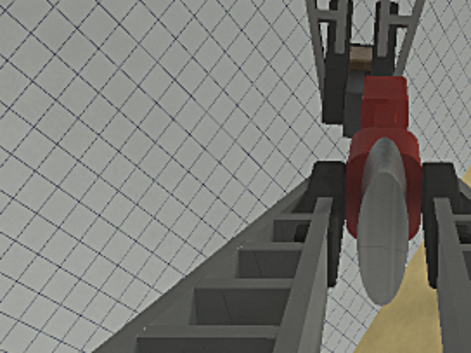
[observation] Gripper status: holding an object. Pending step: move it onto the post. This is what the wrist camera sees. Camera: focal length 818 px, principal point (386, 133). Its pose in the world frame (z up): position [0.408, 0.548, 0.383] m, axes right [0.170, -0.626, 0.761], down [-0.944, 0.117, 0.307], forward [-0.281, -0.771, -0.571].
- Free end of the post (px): (355, 115)
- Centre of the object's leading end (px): (384, 108)
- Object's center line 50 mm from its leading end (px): (383, 169)
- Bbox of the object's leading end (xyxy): [363, 75, 406, 139]
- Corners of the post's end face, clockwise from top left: (345, 91), (369, 93), (365, 139), (342, 137)
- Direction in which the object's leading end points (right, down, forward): [0.00, -0.28, 0.96]
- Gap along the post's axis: 0.9 mm
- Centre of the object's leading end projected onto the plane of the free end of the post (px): (384, 107)

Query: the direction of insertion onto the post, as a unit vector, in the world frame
[0.00, -0.77, -0.63]

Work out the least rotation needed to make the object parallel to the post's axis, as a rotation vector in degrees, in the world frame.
[0, 0, 0]

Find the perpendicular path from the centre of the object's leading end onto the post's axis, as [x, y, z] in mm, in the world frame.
[-3.6, 4.6, -5.6]

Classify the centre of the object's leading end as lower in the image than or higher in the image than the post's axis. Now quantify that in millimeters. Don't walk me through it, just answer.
Higher, 2.4 mm

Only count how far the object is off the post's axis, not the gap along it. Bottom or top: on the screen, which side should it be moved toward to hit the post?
bottom

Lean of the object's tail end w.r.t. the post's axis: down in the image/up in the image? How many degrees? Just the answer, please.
0.0°
